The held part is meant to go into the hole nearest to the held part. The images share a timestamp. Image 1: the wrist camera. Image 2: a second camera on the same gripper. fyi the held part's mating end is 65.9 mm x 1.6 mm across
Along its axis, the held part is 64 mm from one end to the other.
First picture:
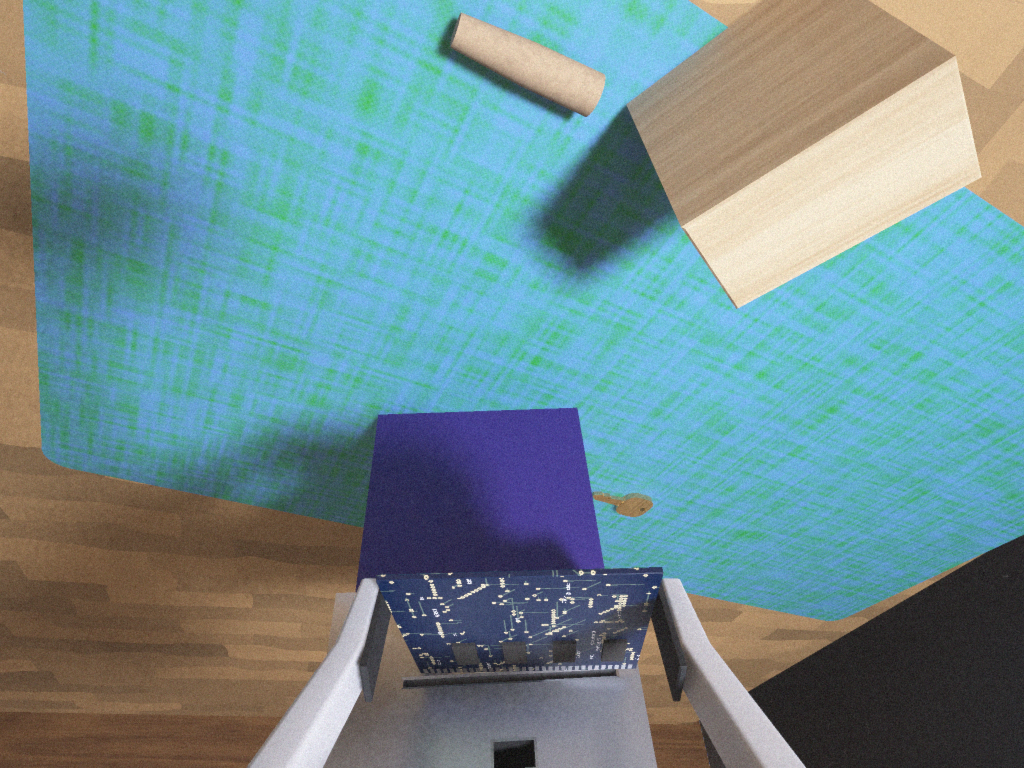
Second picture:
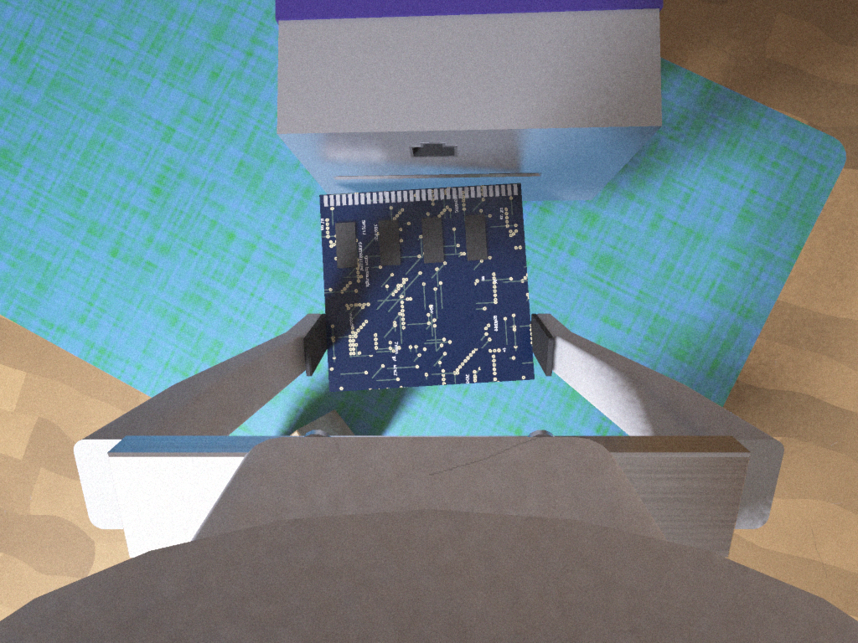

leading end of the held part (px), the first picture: (527, 668)
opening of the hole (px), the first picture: (510, 677)
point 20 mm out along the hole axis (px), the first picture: (510, 654)
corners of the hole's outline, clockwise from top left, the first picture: (405, 679), (613, 668), (614, 675), (405, 686)
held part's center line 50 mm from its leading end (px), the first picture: (520, 599)
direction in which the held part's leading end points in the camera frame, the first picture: [0.05, 0.68, 0.73]
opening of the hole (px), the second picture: (436, 176)
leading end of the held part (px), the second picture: (420, 189)
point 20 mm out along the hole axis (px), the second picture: (436, 236)
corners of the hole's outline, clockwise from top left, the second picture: (336, 176), (537, 173), (536, 175), (338, 178)
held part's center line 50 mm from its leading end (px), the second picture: (429, 341)
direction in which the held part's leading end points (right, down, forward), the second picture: [-0.06, -1.00, 0.05]
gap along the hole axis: 4 mm
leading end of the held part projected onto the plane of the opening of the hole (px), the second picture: (420, 177)
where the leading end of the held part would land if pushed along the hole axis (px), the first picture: (527, 672)
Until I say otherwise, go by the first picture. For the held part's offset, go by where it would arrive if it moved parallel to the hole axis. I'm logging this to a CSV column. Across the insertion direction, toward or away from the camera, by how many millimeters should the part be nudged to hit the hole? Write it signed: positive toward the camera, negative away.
2
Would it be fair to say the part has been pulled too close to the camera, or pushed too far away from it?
pushed
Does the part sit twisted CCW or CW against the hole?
It sits twisted 3° CW.
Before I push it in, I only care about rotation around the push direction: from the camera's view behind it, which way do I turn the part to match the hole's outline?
Counterclockwise
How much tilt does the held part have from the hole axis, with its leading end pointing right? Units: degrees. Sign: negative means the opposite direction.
+3
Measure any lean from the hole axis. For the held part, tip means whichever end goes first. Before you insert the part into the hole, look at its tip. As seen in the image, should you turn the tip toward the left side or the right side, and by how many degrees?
The left side, 3 degrees
